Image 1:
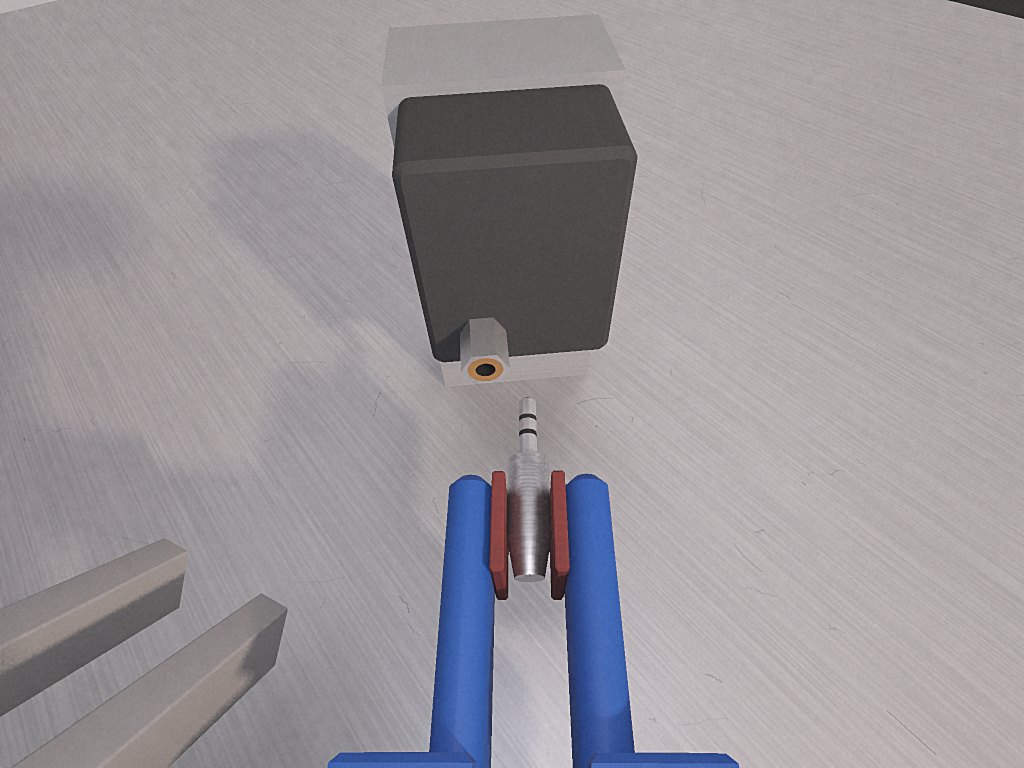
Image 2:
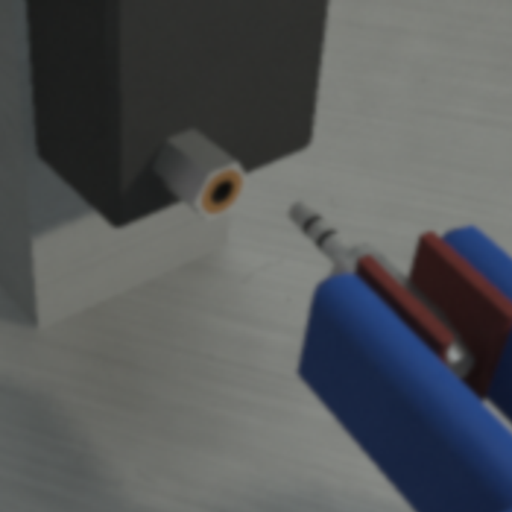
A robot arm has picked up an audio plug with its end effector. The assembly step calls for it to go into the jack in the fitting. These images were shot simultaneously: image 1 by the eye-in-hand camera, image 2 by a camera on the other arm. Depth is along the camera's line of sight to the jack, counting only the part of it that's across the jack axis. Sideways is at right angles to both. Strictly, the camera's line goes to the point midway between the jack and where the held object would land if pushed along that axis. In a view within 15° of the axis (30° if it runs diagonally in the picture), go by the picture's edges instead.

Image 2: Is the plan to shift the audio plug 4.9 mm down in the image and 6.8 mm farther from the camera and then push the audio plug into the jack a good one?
No. That move goes the wrong way. Swing the audio plug's back end 6 degrees up in the image, pivoting on its leading end. Shift the audio plug 4.9 mm down in the image and 6.8 mm closer to the camera. Then slide it straight in.
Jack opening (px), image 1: (485,369)
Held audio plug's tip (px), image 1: (527,400)
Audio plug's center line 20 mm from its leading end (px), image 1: (528,490)
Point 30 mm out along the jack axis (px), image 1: (494,499)
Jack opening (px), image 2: (221,191)
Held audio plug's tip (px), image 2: (295,208)
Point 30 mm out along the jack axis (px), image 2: (361,304)
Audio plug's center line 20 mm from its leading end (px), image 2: (379,292)
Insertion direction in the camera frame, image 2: [-0.51, -0.54, 0.67]
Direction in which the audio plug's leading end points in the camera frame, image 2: [-0.43, -0.61, 0.66]
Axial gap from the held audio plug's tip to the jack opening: 7.5 mm
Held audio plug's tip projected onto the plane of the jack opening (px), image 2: (263,183)
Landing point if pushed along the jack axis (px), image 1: (523,372)
